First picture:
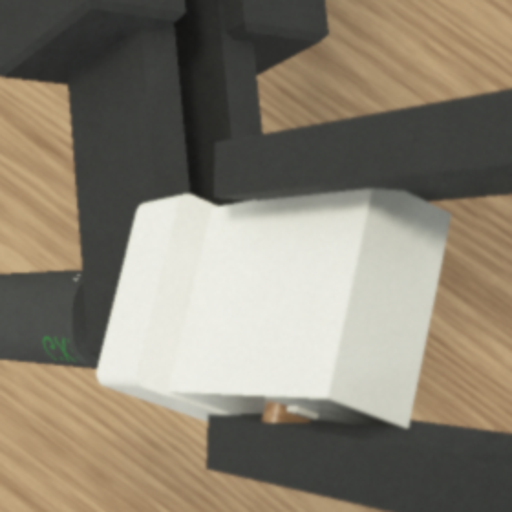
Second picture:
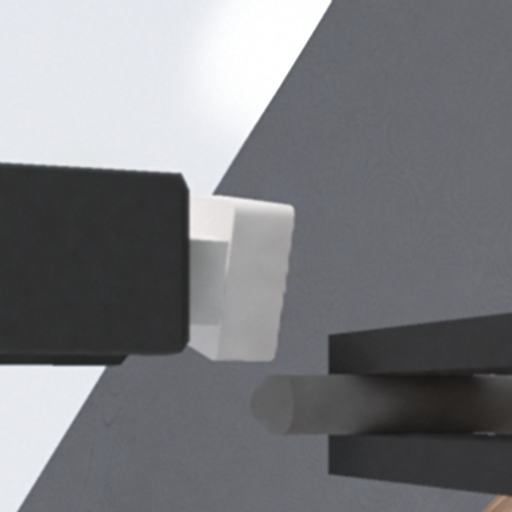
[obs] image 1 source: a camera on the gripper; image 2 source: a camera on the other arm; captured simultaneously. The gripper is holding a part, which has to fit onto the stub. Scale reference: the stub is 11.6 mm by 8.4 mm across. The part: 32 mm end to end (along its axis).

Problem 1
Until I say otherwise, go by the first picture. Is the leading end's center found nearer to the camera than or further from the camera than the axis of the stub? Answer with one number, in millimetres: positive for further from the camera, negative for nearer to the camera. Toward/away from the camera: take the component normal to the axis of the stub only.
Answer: -18
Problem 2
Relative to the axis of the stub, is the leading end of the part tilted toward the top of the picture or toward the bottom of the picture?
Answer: down
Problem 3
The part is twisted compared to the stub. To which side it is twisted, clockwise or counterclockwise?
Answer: Clockwise
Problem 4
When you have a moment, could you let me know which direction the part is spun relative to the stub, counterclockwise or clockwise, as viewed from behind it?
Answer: Clockwise
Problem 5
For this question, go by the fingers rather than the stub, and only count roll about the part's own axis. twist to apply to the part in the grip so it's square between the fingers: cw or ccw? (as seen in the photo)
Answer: ccw
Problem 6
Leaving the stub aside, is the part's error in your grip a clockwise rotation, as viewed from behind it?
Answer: Yes
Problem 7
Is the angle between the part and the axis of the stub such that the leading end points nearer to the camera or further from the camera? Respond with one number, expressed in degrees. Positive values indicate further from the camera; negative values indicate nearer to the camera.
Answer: 0
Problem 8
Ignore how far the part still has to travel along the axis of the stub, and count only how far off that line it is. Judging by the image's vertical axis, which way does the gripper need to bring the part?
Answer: Down
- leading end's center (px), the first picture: (181, 315)
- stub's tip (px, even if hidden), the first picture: (283, 323)
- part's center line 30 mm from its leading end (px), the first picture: (372, 303)
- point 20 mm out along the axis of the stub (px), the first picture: (407, 326)
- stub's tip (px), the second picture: (261, 404)
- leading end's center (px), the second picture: (248, 274)
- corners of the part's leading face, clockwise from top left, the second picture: (223, 196), (297, 206), (275, 363), (208, 327)
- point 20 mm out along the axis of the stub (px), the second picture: (121, 404)
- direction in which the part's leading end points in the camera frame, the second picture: [0.97, 0.00, 0.26]
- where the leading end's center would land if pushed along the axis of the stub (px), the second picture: (263, 274)
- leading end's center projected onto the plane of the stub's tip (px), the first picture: (169, 315)
